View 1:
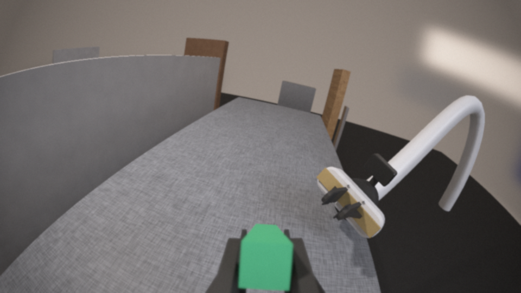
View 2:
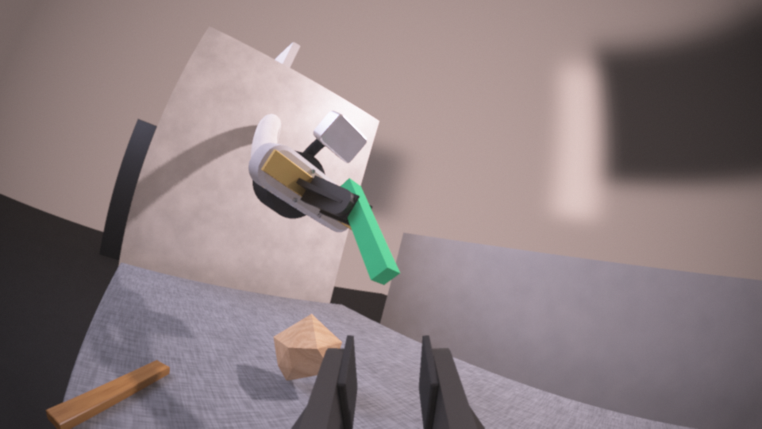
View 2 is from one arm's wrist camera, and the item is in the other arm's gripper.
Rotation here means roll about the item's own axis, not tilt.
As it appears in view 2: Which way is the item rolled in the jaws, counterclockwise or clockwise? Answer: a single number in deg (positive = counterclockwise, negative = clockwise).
4
